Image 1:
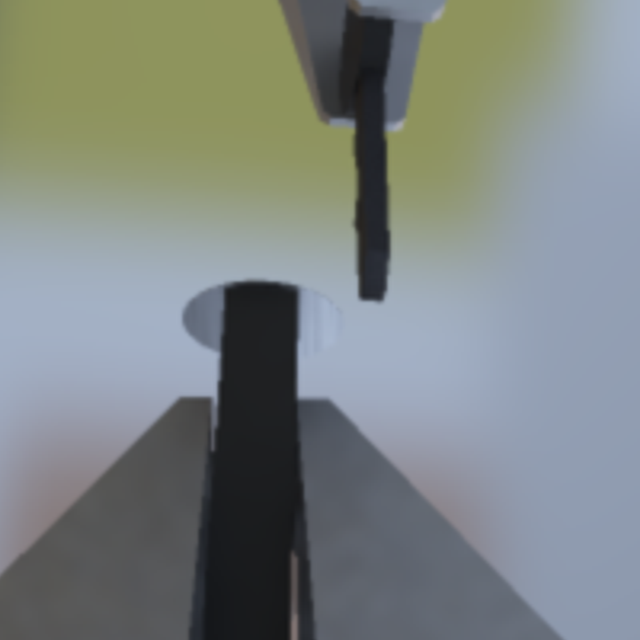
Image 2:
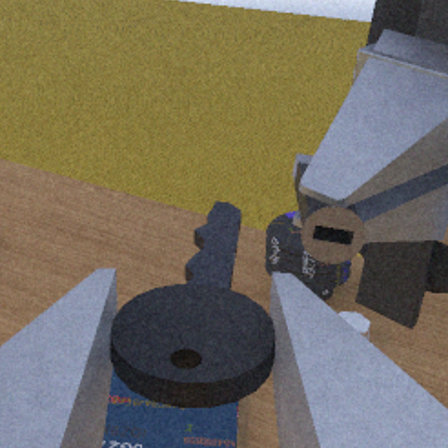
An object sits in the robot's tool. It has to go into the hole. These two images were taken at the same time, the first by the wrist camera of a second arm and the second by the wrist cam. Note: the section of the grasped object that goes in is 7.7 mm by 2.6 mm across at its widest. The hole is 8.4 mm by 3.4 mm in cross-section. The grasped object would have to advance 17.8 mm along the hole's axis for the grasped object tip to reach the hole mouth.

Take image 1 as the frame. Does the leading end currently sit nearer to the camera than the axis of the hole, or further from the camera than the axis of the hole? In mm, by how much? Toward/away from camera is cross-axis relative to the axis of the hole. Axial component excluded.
Further, 25.8 mm
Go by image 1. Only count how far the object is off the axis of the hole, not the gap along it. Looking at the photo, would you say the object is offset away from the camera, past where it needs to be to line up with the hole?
Yes
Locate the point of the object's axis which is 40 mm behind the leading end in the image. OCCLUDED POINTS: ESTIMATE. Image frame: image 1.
[366, 36]
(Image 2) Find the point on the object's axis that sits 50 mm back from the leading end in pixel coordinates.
[182, 384]
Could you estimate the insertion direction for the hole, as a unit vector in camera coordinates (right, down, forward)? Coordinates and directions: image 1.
[-0.04, 0.73, -0.68]
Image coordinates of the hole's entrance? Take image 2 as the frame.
[333, 235]
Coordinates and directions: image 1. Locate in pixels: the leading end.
[372, 294]
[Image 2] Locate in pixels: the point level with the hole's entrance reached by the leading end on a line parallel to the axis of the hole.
[223, 170]
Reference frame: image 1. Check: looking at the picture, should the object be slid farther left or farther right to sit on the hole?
Farther left
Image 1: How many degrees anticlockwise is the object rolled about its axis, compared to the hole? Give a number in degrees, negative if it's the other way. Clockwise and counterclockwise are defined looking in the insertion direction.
8
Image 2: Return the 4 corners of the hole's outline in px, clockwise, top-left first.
[315, 225], [354, 231], [351, 245], [312, 239]
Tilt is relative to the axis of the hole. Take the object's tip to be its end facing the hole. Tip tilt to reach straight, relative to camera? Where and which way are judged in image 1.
5° away from the camera.
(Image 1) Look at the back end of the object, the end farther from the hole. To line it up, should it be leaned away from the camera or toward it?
Toward it
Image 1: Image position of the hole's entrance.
[262, 322]
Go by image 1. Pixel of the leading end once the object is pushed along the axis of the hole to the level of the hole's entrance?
[375, 454]
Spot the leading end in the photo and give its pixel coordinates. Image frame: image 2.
[221, 208]
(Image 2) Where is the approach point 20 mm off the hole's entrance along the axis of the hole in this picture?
[346, 286]
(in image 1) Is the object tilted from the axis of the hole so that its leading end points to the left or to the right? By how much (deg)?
0°
